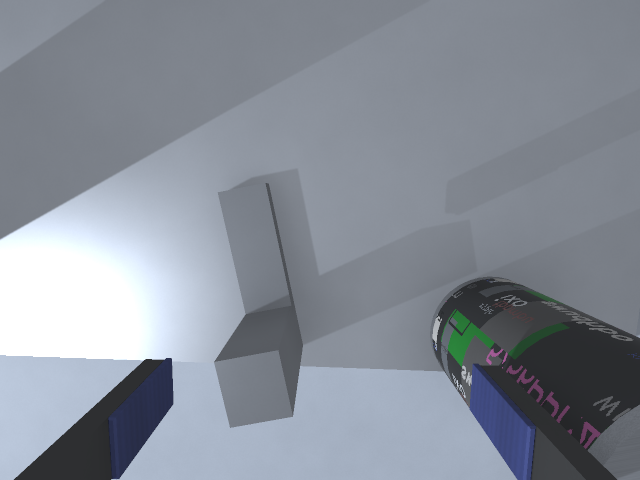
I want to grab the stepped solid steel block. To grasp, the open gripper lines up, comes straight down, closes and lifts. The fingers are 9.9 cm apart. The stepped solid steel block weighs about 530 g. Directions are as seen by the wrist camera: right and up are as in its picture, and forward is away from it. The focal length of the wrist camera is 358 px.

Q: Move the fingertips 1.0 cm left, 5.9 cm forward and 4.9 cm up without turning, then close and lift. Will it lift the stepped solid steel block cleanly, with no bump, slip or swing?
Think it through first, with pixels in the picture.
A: Open fingertips: (202, 235) and (401, 238)
Their height above the table: 2.2 cm
Way in: clear.
Between the pads: nothing. They close 1.0 cm short of it.
Answer: No.

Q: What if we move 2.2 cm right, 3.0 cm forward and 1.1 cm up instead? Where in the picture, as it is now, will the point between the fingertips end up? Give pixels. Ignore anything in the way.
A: (374, 328)

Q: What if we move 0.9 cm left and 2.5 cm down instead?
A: (294, 459)

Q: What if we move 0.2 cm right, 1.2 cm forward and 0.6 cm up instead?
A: (325, 353)

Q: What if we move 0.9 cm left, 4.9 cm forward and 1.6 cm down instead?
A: (301, 376)

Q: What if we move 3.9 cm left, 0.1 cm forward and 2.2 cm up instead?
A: (203, 317)

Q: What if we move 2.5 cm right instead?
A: (396, 383)

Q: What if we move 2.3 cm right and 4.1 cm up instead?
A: (391, 259)

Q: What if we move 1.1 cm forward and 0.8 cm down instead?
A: (321, 392)
